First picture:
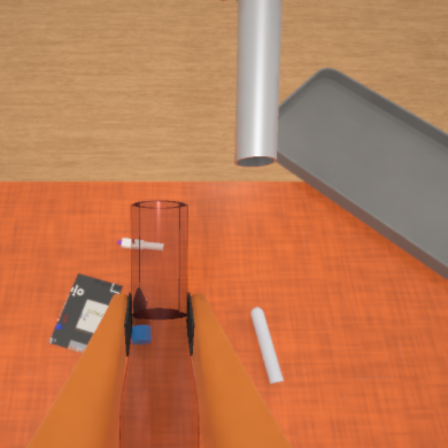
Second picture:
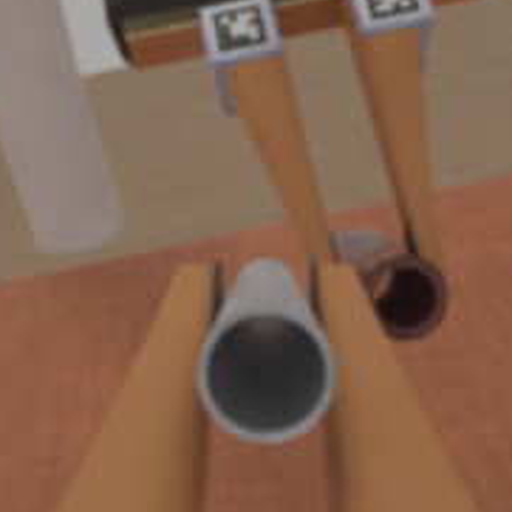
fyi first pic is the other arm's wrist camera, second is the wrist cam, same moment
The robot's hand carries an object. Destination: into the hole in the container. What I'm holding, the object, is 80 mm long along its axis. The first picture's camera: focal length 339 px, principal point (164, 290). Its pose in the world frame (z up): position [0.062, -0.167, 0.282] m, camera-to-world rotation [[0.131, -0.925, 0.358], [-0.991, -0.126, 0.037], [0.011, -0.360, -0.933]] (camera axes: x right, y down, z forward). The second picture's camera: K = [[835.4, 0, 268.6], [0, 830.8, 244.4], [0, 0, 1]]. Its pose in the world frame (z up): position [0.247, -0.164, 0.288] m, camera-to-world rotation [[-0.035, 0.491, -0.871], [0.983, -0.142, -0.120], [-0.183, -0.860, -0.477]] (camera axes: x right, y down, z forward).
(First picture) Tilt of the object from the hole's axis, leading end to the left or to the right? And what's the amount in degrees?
0°
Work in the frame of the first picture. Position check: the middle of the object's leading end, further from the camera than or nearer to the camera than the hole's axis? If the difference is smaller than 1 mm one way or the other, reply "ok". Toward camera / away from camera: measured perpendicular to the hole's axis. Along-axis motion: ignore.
nearer
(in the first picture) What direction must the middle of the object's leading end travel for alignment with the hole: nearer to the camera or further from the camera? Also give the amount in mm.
4.4 mm further
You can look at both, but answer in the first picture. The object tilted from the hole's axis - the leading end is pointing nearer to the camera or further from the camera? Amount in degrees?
0°
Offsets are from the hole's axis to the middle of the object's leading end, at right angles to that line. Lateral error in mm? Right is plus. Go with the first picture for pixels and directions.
25.2 mm
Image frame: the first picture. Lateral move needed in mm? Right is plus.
-25.2 mm
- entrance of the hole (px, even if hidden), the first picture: (159, 204)
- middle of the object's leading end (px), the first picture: (255, 162)
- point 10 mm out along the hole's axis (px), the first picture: (159, 167)
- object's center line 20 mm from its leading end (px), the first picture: (257, 78)
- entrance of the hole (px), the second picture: (405, 297)
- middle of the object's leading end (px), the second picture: (266, 289)
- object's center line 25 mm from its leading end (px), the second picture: (266, 303)
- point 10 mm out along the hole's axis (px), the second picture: (415, 303)
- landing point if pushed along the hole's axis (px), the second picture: (266, 285)
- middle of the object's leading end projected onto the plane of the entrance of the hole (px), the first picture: (254, 200)
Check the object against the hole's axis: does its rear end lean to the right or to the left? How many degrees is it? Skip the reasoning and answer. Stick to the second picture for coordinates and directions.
0°
